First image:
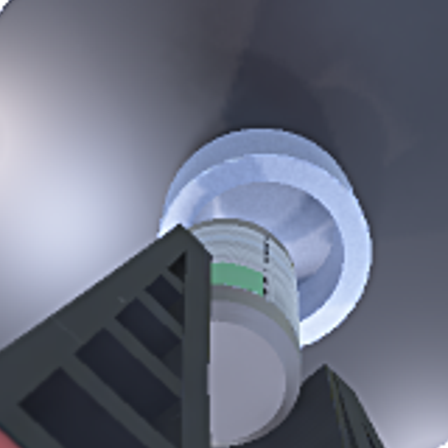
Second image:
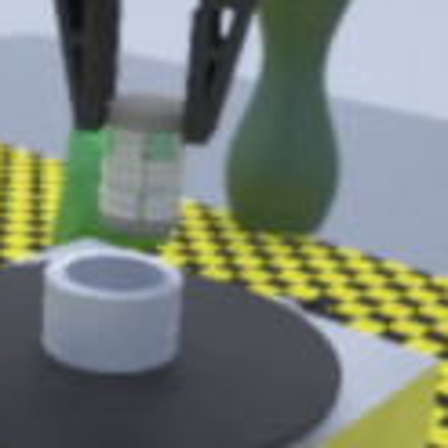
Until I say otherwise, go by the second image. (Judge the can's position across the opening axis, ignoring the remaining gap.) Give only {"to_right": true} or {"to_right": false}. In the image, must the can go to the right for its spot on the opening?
{"to_right": false}

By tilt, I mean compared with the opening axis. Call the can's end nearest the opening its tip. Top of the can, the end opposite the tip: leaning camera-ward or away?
Away

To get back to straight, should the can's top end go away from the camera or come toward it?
Toward

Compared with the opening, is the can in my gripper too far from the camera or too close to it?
It's too far from the camera.
